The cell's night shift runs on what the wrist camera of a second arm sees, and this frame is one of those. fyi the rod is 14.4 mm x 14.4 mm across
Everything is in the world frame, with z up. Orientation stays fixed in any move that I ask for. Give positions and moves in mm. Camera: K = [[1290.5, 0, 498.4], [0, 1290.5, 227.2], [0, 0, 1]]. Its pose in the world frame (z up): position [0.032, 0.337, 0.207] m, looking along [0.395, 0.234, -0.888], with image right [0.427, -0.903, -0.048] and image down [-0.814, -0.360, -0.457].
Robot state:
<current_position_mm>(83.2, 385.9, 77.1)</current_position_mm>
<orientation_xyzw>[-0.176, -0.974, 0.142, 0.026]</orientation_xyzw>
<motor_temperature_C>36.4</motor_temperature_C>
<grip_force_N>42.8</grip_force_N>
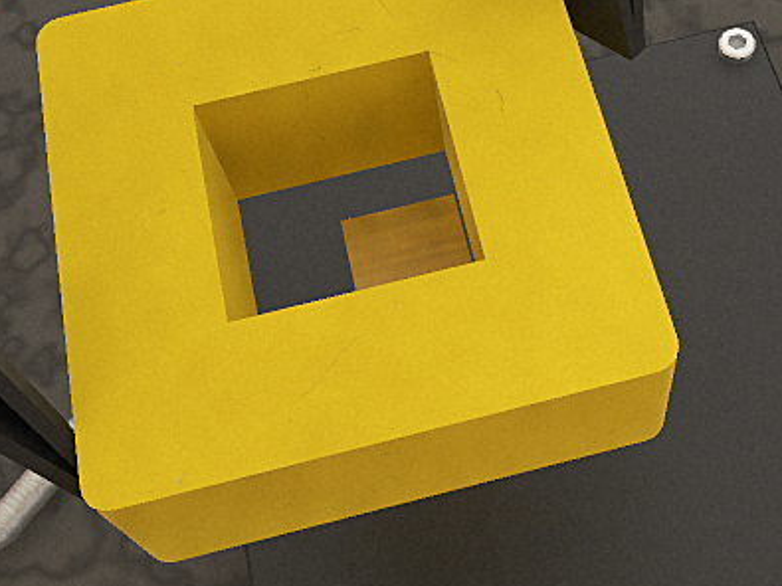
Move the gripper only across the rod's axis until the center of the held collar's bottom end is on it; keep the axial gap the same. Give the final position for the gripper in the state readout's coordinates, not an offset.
(88.0, 382.5, 77.1)
